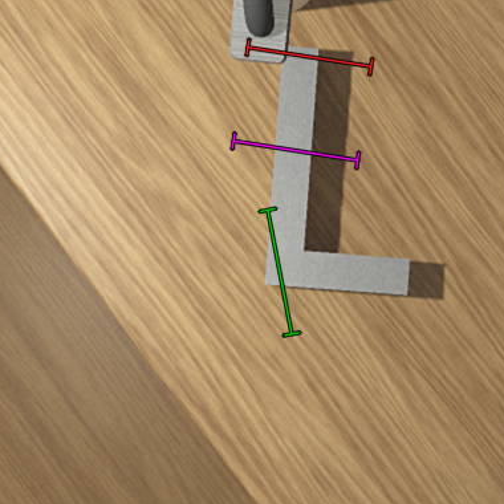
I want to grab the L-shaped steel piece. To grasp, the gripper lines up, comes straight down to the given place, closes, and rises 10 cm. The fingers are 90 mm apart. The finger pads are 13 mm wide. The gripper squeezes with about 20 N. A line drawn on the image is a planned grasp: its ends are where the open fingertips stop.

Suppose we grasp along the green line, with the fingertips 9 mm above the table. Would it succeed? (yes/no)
no
